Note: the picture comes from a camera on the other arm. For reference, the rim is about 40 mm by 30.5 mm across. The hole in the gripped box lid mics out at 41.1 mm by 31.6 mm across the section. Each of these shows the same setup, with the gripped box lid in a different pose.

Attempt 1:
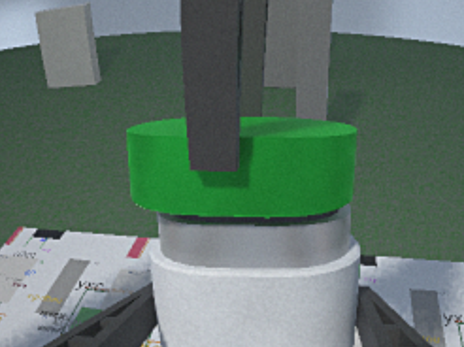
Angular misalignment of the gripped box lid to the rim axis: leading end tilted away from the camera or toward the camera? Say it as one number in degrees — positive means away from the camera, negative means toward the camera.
3

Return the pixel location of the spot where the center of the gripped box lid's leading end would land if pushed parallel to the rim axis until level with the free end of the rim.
(242, 205)

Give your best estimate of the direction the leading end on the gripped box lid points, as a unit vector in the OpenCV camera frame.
[-0.03, 0.93, 0.36]

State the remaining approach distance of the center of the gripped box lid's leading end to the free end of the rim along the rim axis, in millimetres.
3.3 mm

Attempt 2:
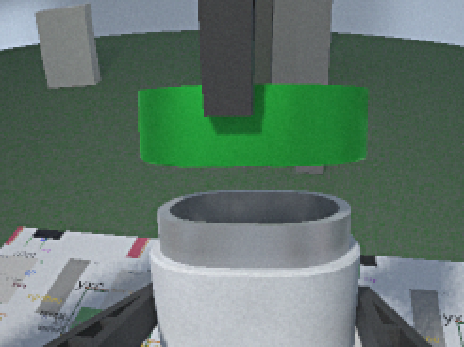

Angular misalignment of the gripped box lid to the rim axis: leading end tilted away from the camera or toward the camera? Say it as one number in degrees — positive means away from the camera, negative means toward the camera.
0

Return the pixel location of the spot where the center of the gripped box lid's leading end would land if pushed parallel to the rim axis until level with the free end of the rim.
(254, 205)

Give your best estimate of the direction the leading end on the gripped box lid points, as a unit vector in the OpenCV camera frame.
[-0.01, 0.95, 0.31]

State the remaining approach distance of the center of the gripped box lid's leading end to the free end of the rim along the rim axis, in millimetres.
10.8 mm

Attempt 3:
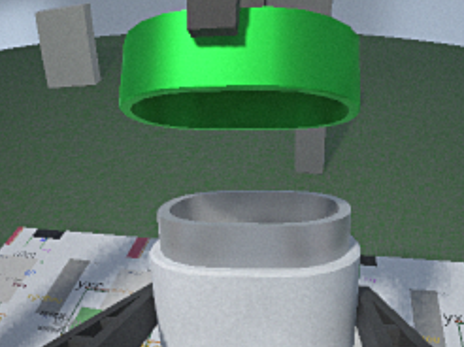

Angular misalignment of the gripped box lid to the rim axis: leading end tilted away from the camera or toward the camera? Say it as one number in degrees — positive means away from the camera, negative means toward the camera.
-15

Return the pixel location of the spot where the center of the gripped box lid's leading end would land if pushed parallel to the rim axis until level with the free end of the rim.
(241, 211)

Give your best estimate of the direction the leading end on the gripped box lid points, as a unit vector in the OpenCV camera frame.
[-0.01, 1.00, 0.06]

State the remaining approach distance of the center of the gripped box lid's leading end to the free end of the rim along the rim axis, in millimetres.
19.3 mm

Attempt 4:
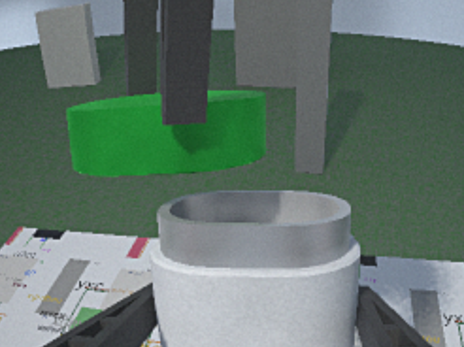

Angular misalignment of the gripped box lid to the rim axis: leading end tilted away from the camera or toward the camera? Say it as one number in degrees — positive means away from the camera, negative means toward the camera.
5

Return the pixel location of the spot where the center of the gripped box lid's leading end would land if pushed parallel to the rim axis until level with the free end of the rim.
(171, 195)

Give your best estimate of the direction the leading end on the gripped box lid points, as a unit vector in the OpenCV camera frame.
[0.00, 0.92, 0.39]

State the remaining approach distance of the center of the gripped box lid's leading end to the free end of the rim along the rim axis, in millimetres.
9.4 mm

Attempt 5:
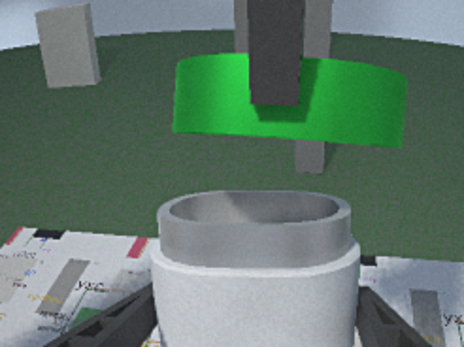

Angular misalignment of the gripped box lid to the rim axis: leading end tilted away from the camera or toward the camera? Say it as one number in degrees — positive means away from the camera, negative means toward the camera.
-5

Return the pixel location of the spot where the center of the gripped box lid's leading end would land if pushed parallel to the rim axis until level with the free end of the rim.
(287, 205)

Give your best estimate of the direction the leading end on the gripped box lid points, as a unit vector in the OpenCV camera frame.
[-0.07, 0.97, 0.23]

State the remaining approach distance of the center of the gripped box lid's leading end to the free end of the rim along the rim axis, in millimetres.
13.9 mm

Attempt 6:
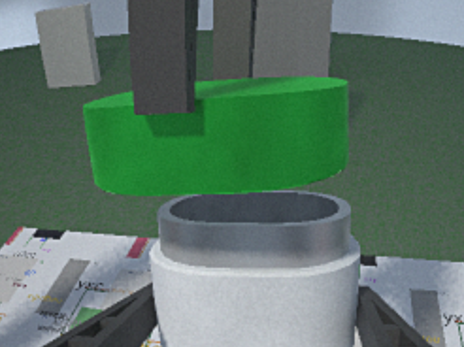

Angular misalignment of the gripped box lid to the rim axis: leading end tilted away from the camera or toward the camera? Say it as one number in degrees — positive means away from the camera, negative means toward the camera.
6

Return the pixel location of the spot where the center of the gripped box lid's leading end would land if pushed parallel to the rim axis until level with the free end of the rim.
(222, 220)

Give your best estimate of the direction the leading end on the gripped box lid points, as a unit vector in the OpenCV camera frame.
[0.04, 0.91, 0.42]

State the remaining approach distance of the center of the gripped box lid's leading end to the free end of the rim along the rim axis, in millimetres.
10.7 mm

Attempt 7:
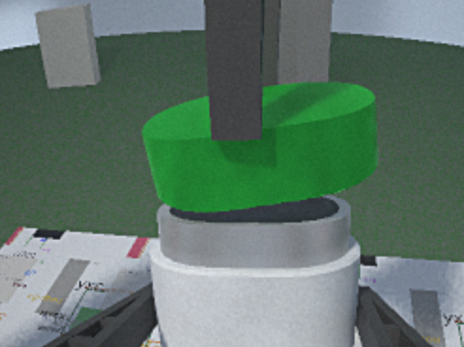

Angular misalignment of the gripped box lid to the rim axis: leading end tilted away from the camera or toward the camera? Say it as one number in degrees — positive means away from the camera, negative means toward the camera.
12

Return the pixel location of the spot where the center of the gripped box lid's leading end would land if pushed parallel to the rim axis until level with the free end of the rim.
(266, 204)

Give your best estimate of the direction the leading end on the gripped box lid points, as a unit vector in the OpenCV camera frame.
[0.11, 0.85, 0.51]

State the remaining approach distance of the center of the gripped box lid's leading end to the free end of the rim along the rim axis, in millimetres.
7.7 mm

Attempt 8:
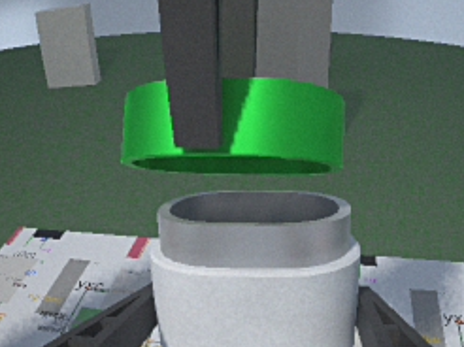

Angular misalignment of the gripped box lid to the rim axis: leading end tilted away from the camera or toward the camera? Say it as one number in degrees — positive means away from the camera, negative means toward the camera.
-15

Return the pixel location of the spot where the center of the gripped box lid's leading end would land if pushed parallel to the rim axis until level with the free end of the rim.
(232, 205)

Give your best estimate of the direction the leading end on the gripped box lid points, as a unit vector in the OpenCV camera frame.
[-0.03, 1.00, 0.06]

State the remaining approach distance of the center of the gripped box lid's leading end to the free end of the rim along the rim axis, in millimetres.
8.1 mm
